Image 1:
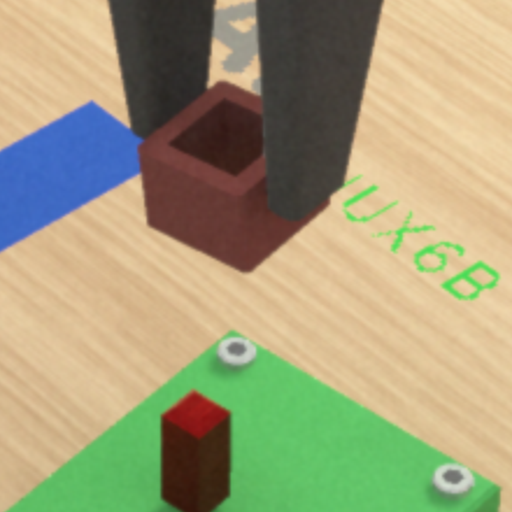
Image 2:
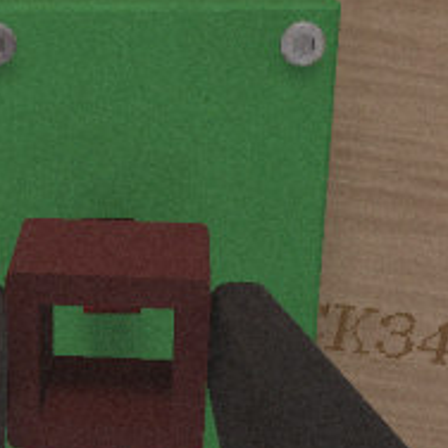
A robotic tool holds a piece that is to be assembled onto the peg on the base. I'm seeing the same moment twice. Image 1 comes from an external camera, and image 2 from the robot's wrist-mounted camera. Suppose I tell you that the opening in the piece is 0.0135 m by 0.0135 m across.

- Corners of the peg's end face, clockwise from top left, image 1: [175, 406], [194, 391], [217, 405], [198, 421]
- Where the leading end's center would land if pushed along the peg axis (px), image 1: [235, 364]
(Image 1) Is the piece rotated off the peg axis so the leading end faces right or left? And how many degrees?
6 degrees right
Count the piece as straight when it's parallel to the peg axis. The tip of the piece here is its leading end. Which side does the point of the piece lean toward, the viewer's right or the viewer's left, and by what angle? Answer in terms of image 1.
The viewer's right, 6°
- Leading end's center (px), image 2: [113, 303]
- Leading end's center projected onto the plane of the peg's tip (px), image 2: [104, 215]
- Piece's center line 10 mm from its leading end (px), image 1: [233, 164]
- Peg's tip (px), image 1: [196, 406]
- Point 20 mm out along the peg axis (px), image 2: [119, 352]
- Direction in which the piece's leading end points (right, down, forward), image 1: [0.15, 0.81, 0.57]
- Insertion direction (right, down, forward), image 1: [0.05, 0.80, 0.60]
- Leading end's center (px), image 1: [238, 215]
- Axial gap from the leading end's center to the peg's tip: 31.2 mm
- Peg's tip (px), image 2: [112, 292]
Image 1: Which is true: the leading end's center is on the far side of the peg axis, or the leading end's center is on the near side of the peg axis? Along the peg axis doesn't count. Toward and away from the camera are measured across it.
Far side
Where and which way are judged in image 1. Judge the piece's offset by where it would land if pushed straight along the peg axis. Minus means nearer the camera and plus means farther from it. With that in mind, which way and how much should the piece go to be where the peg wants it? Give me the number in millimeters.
-9.4 mm
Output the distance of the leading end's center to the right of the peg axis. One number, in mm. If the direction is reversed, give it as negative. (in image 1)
6.0
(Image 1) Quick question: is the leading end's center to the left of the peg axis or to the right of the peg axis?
Right
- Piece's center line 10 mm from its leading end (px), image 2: [108, 343]
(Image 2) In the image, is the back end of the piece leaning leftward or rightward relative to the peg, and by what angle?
Leftward, 6°
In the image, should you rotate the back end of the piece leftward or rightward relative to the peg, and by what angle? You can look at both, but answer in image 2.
Rightward, 6°
